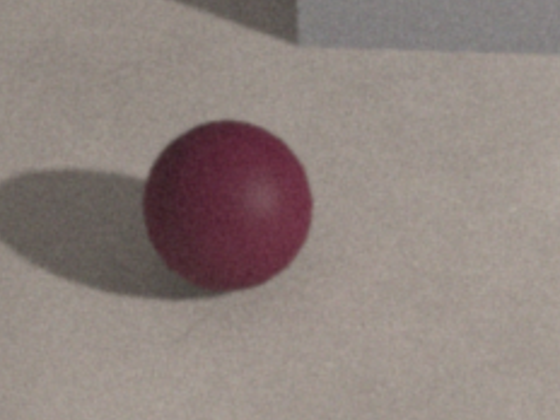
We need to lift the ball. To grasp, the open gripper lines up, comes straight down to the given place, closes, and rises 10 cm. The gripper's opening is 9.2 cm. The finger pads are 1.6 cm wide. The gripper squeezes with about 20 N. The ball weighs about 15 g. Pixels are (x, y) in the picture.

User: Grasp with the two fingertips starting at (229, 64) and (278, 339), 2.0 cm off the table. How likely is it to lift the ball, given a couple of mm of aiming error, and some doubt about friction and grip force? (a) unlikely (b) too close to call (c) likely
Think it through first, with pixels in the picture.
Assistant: Way in: clear.
The fingers overlap it by 1.6 cm from their tips.
Width at the pads: 3.5 cm
Once gripped, the pads press on it about 10° from head-on.
Weight: about 15 g
Center of mass: (227, 206), 0.5 cm horizontally from the middle of where it's gripped
The pads can hold that.
Answer: c
